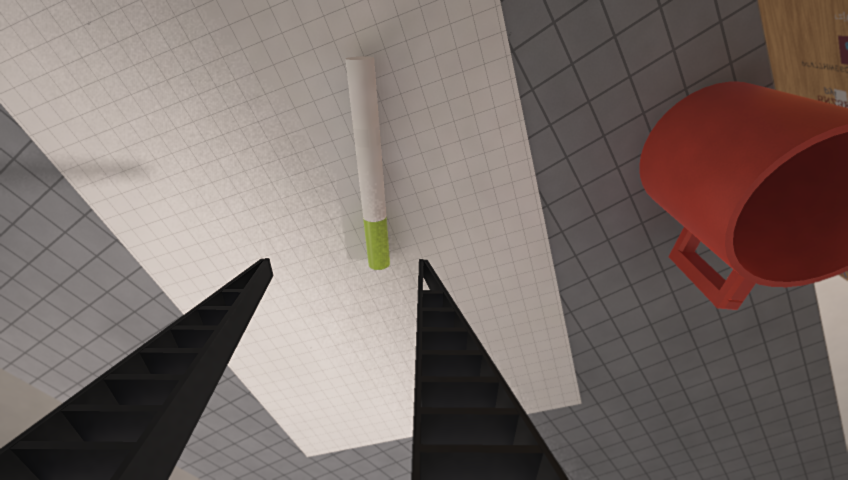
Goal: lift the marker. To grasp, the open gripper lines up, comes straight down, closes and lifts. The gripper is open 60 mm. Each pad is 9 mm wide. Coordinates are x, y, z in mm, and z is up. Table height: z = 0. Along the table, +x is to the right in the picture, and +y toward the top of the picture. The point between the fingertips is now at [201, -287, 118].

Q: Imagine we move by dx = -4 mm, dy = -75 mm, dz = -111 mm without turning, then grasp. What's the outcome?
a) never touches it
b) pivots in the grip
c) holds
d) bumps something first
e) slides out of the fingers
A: c

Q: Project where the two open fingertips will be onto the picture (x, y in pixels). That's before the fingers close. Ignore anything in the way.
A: [336, 263] and [416, 264]
